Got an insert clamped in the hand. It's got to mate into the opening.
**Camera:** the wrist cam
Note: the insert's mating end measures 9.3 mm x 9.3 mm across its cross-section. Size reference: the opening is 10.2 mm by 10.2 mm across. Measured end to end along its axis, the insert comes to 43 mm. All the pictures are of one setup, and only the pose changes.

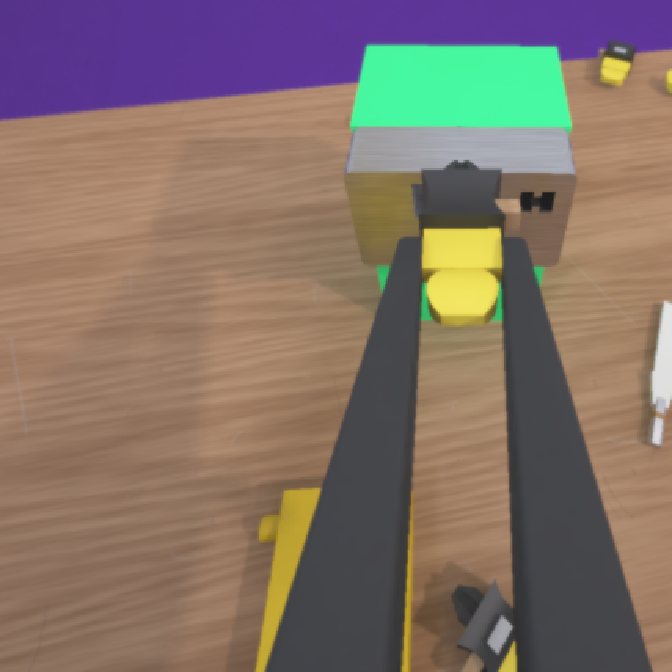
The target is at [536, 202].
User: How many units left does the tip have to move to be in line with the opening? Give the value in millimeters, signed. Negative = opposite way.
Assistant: -20.9
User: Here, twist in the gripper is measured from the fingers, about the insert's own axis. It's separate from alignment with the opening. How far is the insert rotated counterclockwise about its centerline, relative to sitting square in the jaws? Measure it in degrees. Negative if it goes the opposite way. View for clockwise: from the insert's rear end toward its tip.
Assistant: 0
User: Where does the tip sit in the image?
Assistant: [461, 164]

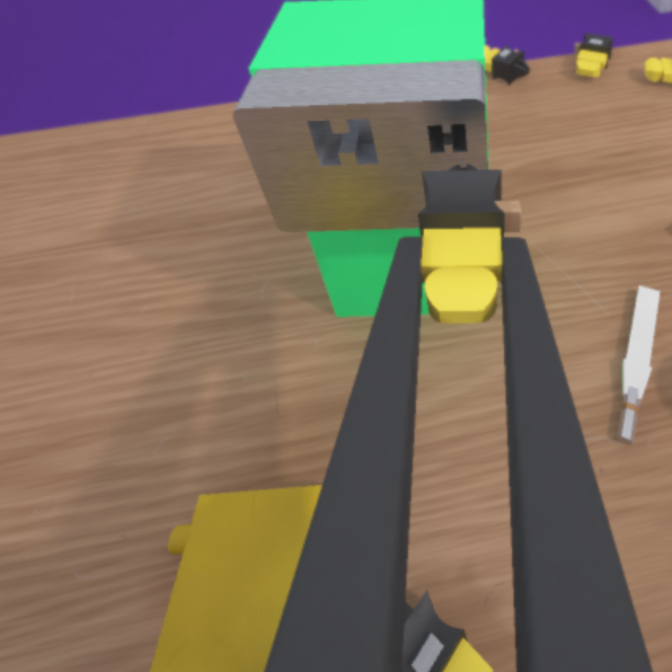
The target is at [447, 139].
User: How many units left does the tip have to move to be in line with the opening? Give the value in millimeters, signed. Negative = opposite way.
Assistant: 4.6
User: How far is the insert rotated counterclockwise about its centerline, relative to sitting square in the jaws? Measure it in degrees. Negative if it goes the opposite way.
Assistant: 3
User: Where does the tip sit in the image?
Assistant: [463, 169]

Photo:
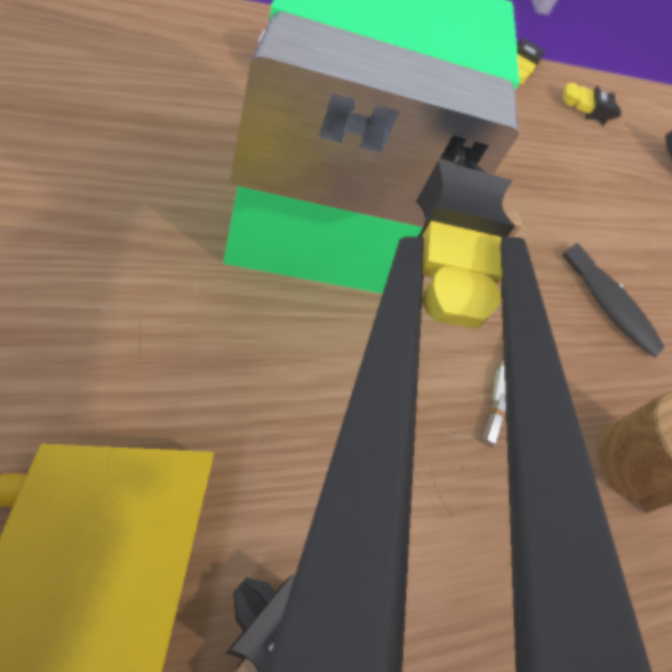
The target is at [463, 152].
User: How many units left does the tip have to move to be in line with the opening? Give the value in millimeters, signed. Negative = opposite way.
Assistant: 0.0
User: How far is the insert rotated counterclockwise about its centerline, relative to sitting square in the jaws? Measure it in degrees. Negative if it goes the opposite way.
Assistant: -21
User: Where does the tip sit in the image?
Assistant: [463, 163]

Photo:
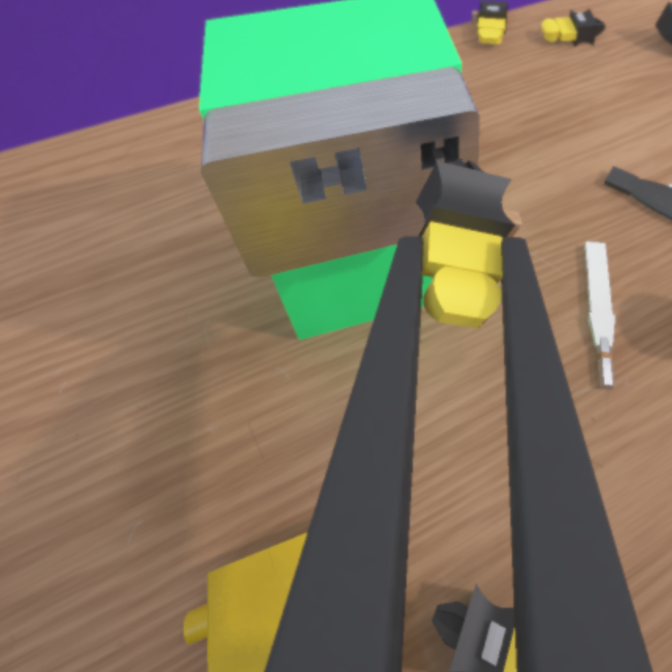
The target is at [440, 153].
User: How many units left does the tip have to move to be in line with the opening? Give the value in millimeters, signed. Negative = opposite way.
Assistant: 4.8
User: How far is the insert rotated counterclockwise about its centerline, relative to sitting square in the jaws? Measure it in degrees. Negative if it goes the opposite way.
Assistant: -20
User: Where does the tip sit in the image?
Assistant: [462, 163]

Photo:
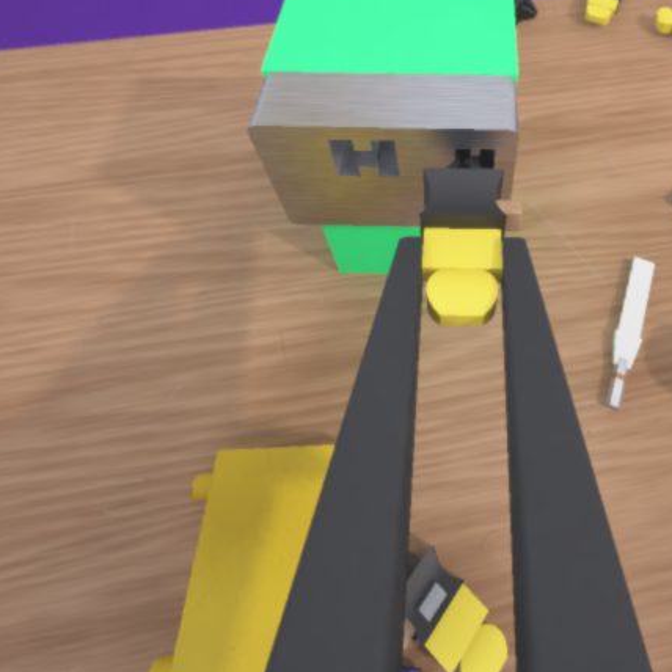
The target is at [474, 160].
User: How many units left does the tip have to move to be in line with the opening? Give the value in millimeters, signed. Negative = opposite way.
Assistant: -3.2
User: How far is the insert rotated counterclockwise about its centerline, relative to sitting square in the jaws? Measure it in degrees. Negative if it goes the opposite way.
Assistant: -1
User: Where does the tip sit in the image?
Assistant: [462, 163]

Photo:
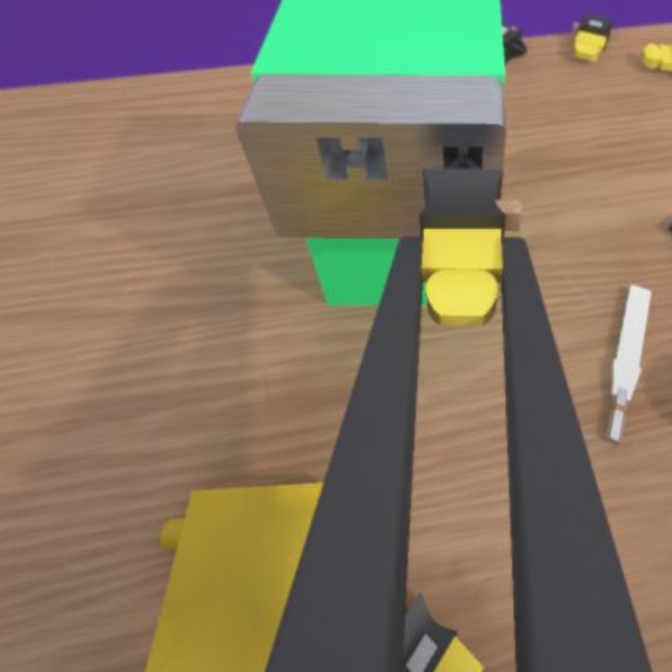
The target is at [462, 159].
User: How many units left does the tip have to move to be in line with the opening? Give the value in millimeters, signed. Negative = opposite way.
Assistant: 0.0
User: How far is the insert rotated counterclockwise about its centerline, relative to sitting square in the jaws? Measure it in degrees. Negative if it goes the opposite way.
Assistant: 0
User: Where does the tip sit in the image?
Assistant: [462, 163]

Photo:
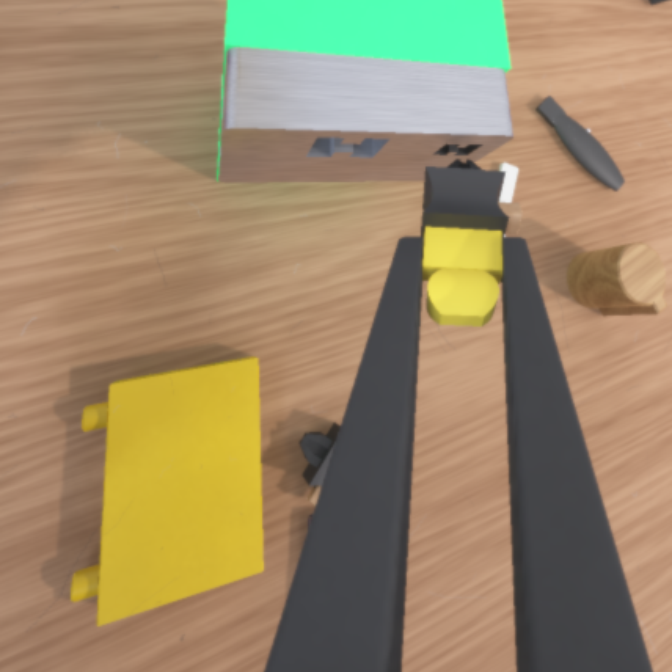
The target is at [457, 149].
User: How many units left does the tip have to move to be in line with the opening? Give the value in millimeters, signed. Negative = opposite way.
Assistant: 1.2
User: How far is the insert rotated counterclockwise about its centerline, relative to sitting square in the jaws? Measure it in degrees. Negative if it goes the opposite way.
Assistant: -5
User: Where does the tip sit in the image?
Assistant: [462, 163]

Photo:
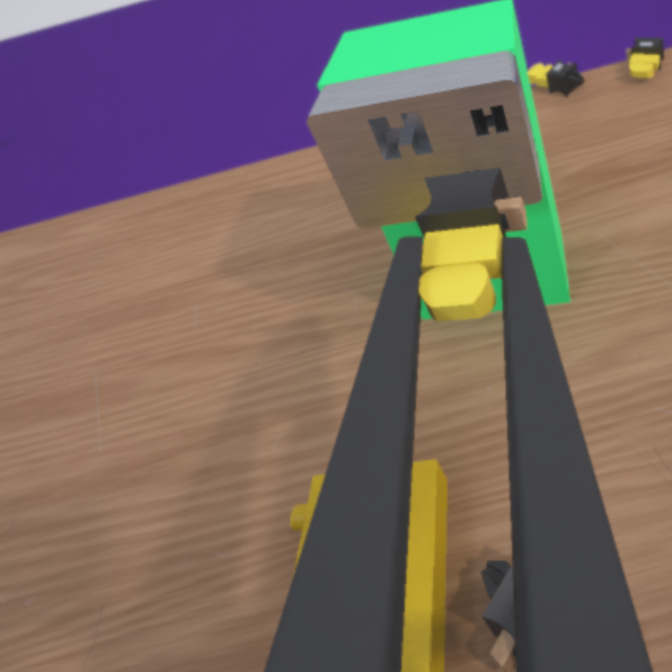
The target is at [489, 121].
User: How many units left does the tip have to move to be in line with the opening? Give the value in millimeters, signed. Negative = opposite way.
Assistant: -4.1
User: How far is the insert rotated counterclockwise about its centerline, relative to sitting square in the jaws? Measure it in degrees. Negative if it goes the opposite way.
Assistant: 16
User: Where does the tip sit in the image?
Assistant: [473, 175]
